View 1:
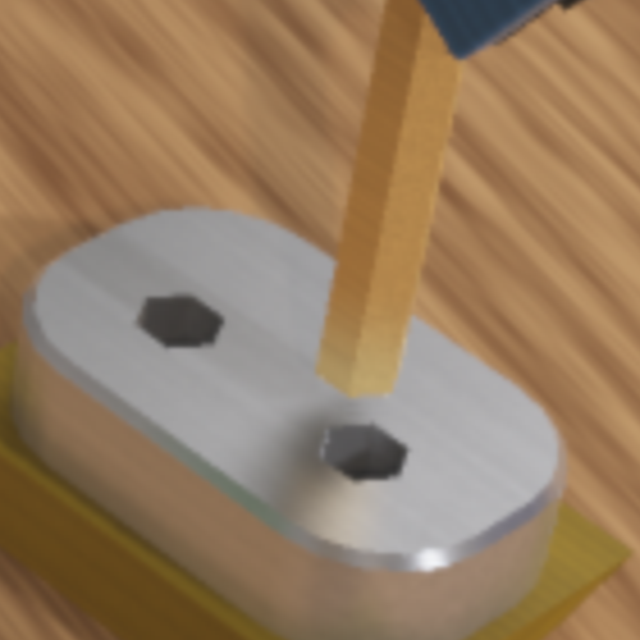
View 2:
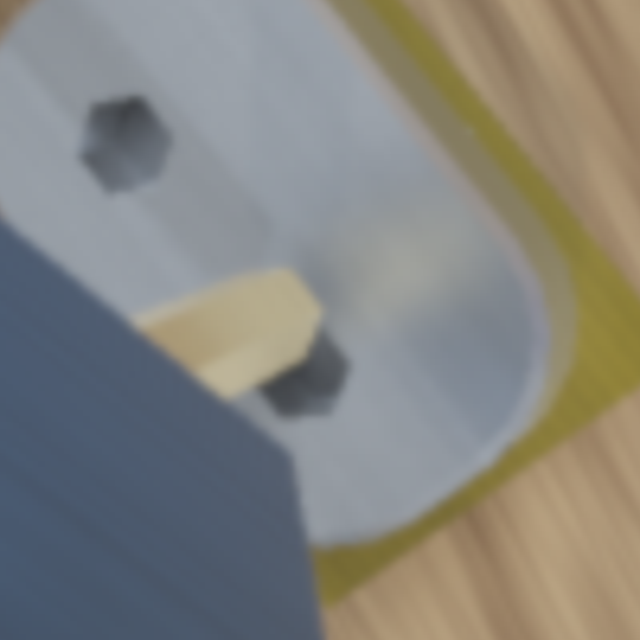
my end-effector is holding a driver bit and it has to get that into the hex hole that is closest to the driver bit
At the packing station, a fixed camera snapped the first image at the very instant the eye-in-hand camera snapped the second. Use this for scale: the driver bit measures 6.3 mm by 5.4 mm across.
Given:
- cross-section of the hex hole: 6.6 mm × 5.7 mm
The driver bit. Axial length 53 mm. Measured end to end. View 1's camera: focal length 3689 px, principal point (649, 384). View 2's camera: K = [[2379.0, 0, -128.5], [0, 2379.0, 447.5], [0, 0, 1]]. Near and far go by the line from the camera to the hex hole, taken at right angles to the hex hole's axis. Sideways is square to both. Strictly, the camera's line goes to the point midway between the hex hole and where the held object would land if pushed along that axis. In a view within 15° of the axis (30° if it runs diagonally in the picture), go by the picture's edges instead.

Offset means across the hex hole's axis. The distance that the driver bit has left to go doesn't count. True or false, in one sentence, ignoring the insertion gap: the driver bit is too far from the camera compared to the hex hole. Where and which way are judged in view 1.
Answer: True, it is too far from the camera.
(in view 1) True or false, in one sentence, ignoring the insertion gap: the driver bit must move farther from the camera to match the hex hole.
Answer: False, it must not move farther from the camera.
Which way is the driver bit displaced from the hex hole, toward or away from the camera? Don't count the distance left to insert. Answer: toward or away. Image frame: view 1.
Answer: away
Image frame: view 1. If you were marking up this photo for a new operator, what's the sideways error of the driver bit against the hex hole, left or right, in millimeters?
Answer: Left, 1.5 mm
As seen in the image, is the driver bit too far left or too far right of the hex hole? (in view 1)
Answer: Too far left
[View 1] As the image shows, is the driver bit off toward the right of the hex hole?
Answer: No
